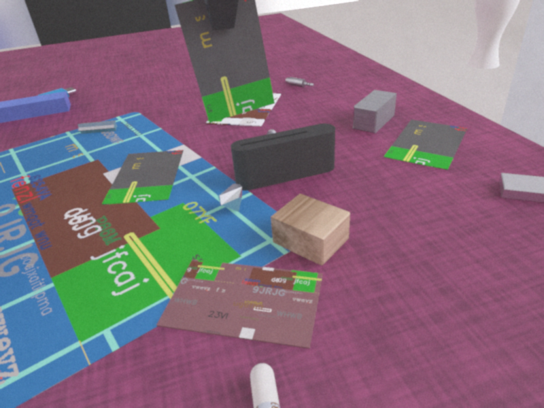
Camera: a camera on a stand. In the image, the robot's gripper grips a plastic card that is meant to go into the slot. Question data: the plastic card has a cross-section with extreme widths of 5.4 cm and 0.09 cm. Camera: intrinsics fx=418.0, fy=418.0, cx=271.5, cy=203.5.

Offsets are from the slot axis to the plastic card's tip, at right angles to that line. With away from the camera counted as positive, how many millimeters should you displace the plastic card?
-8.6 mm

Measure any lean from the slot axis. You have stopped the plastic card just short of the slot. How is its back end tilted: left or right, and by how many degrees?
Left, 7°

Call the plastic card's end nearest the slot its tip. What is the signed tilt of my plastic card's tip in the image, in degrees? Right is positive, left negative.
7°

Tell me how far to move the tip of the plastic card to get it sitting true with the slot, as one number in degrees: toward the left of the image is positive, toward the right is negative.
7°

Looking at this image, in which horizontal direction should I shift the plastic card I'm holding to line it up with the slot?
To the right.
